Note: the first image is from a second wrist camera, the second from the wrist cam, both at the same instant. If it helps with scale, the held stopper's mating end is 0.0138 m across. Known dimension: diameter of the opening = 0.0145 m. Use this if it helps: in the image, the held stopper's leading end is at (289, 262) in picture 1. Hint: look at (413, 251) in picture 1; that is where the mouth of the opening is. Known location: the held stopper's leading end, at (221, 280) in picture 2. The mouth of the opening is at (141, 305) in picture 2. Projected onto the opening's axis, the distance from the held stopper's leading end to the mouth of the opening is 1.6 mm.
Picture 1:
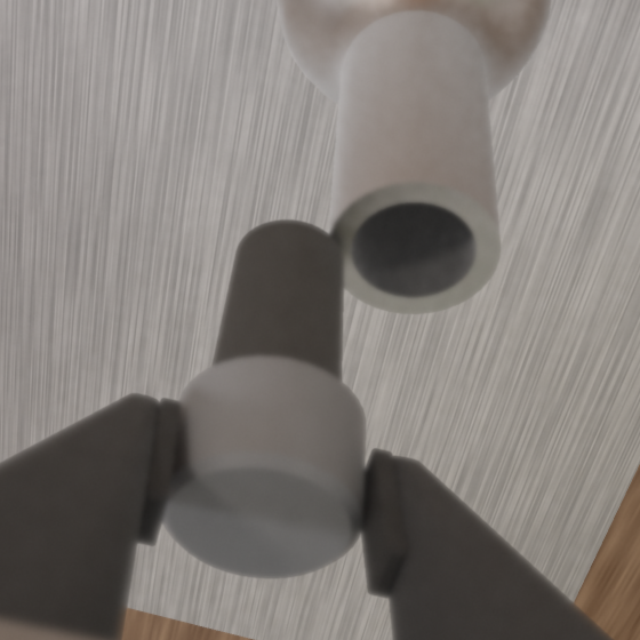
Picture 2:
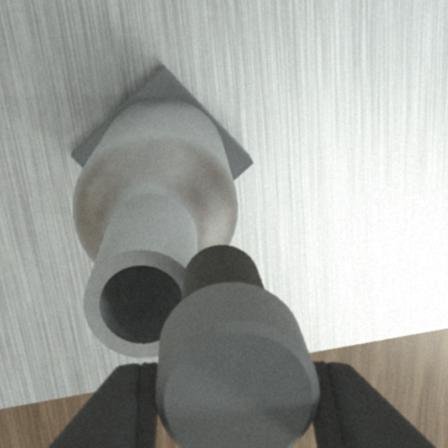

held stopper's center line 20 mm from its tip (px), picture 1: (275, 387)
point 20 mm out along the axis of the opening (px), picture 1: (413, 376)
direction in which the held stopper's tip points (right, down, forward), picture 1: [0.09, -0.71, 0.70]
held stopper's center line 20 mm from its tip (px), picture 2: (228, 333)
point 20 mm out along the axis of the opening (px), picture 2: (133, 360)
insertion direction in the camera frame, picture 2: [-0.02, -0.26, 0.96]
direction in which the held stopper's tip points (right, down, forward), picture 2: [-0.03, -0.26, 0.96]
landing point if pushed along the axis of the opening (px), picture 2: (220, 277)
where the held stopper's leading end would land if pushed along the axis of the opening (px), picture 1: (290, 253)
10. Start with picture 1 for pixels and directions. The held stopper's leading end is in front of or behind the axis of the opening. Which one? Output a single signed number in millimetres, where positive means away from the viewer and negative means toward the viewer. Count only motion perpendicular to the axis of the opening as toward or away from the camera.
1.3
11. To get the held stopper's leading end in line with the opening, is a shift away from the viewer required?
no
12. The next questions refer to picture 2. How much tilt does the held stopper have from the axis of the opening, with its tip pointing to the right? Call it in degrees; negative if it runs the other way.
0
